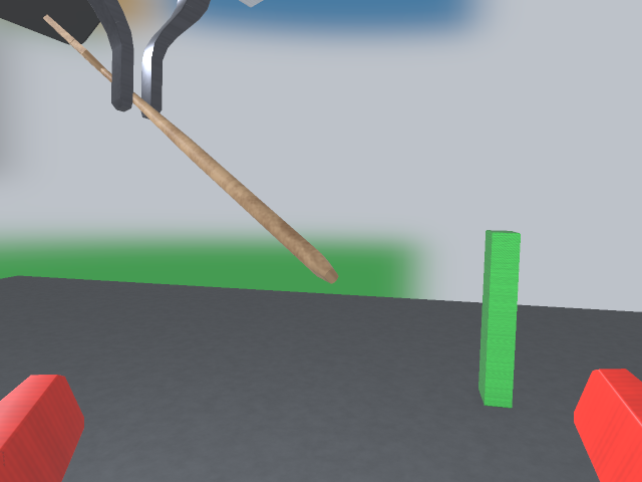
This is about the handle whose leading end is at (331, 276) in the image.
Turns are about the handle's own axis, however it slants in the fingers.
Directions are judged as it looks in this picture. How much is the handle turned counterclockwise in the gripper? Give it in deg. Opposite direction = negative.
-27
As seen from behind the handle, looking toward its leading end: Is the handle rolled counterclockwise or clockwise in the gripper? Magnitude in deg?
Counterclockwise, 27 degrees
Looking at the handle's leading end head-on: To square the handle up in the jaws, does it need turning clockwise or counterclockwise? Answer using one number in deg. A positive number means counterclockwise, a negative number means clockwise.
27
